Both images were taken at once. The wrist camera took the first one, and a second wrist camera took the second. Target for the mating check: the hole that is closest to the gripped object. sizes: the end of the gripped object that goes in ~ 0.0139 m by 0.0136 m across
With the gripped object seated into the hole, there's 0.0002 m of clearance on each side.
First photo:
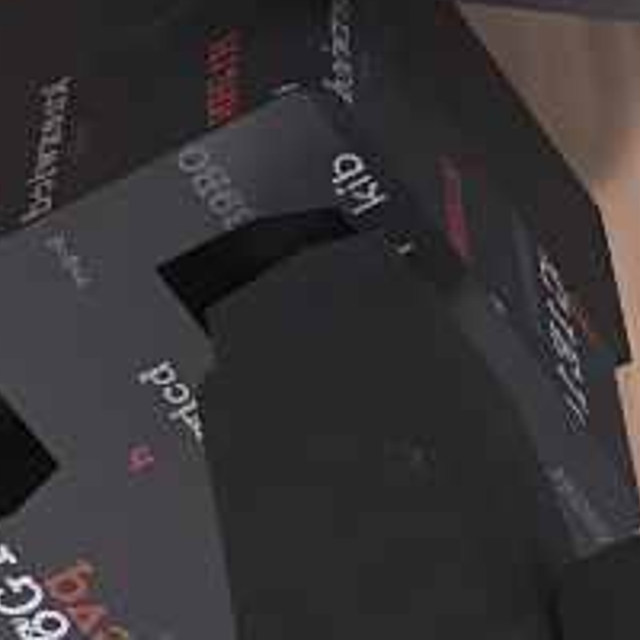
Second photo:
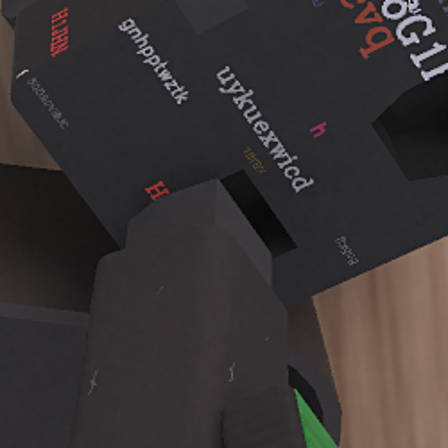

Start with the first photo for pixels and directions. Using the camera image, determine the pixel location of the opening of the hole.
(288, 294)
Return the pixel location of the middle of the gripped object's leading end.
(335, 324)
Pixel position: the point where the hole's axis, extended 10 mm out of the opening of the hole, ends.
(289, 396)
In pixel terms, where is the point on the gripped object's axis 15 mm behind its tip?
(375, 464)
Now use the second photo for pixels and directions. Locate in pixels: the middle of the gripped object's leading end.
(195, 230)
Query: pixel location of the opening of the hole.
(220, 231)
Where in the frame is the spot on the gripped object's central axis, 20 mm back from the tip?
(186, 364)
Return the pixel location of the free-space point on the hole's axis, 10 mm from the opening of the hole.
(230, 288)
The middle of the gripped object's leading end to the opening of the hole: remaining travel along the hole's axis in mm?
1 mm
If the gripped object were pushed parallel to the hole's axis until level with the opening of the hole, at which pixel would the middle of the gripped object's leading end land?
(194, 223)
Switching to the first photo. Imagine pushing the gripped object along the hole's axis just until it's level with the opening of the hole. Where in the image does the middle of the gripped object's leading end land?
(335, 310)
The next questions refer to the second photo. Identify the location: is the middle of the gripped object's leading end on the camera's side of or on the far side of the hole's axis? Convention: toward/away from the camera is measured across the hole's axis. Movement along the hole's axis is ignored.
camera's side
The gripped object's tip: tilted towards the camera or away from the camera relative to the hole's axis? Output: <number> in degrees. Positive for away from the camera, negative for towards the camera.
-5
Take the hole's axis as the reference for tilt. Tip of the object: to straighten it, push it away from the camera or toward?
Away
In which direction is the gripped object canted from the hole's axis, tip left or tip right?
right
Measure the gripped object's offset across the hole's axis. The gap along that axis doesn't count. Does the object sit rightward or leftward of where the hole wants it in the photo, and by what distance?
Leftward, 3 mm
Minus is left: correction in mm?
3 mm
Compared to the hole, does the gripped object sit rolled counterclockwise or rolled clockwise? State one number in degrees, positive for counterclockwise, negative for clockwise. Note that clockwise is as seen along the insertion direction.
0
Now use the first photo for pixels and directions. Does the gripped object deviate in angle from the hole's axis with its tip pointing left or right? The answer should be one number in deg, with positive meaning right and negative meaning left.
-9
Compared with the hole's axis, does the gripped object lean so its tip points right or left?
left
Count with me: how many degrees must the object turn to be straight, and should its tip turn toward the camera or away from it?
6 degrees, toward the camera.
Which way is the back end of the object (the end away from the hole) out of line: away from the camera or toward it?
Toward it
